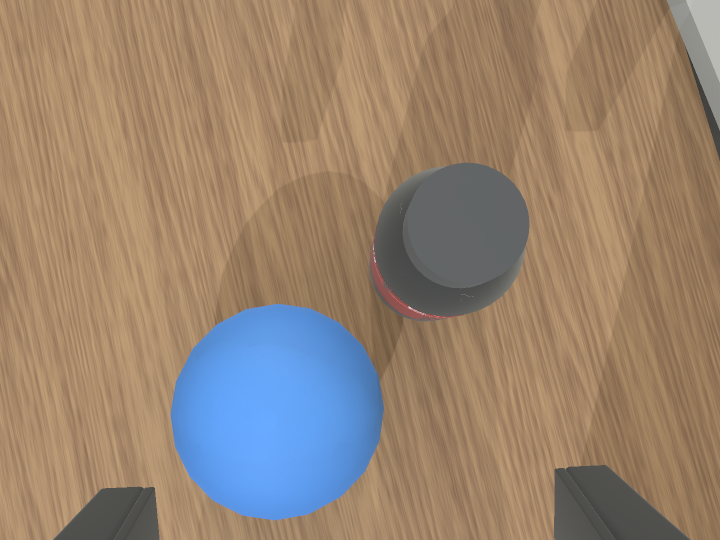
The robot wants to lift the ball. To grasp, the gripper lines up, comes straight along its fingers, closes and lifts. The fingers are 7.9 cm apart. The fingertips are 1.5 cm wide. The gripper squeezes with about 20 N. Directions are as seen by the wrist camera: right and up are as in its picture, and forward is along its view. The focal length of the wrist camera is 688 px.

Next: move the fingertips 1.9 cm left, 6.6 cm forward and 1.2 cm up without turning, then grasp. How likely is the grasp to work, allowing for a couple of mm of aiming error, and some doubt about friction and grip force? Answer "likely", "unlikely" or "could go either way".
could go either way

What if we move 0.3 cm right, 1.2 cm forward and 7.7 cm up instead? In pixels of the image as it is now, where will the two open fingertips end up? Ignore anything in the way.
[190, 143] and [553, 129]
